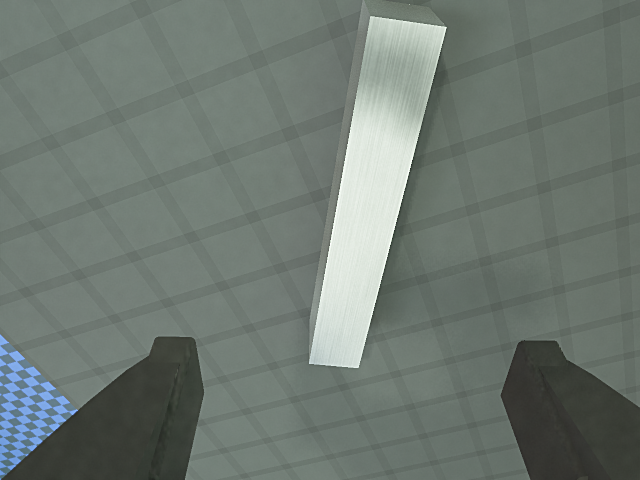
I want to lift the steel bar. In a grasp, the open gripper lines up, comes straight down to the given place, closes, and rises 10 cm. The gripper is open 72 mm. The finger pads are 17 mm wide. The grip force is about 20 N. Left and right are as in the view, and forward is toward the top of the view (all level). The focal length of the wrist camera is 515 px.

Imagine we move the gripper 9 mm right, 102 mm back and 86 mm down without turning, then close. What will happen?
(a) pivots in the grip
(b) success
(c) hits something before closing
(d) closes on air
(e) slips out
d

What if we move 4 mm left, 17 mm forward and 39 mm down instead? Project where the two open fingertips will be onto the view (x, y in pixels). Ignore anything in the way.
(205, 214) and (465, 218)

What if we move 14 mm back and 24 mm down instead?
(222, 335) and (472, 337)
